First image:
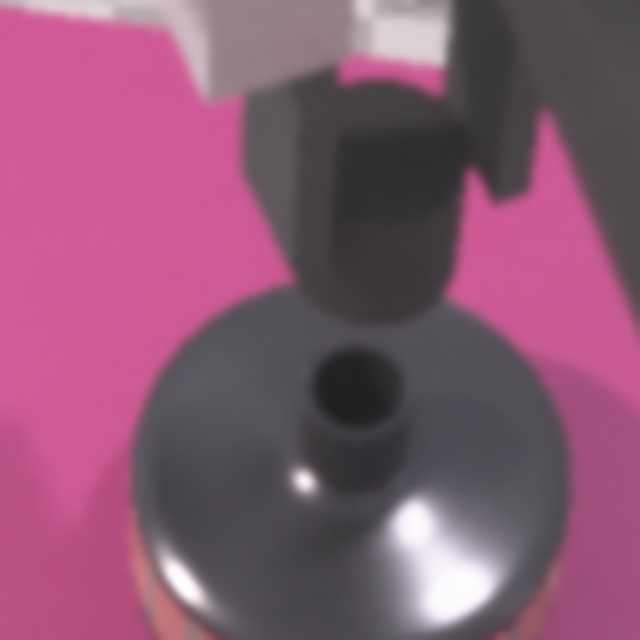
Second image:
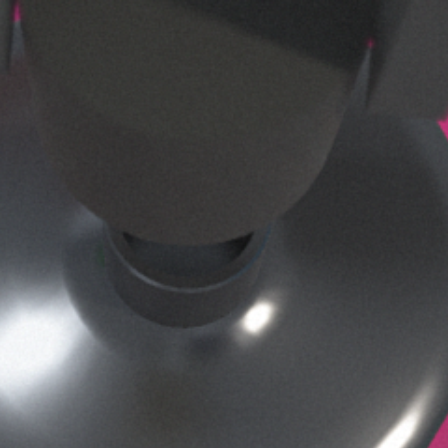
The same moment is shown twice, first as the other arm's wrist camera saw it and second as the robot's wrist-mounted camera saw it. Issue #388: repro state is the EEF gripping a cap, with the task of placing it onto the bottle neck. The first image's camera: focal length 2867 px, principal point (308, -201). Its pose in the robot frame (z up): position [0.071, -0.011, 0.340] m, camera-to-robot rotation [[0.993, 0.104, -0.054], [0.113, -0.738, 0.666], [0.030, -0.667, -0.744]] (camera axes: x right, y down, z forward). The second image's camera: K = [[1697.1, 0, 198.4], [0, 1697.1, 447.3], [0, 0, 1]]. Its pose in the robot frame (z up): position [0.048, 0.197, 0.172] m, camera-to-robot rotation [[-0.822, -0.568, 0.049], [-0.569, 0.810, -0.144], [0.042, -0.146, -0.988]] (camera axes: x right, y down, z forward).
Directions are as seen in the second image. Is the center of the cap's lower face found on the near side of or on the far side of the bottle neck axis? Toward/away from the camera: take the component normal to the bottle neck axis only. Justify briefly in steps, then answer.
The second image: bottom at (186, 99), bottle neck at (187, 208)
The first image: bottom at (372, 254), bottle neck at (357, 387)
Let g be the gap along the axis, d the offset away from the second image's camera, and s the offset to the right in the second image
s ≈ -0.9 mm
In the second image it looks 6.7 mm out along the axis: 0.28 g + 0.96 d + 0.01 s = 6.7
In the first image it looks 14.6 mm out along the axis: 0.51 g - 0.77 d - 0.39 s = 14.6
Solving: g = 26.7 mm, d = -0.8 mm
Final answer: Near side

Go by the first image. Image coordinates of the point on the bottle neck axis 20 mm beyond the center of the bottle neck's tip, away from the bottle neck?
(365, 296)

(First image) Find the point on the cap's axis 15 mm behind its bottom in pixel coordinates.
(378, 177)

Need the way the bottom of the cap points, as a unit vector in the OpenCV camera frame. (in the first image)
[-0.03, 0.67, 0.74]

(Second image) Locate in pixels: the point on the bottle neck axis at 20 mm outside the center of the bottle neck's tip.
(198, 122)

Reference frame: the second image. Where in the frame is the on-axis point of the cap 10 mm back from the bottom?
(192, 37)

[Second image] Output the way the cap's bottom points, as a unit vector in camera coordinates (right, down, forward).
[-0.04, 0.15, 0.99]

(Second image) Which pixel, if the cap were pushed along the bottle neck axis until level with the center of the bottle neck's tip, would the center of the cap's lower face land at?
(174, 218)

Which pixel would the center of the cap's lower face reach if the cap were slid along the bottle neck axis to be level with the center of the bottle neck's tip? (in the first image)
(362, 378)
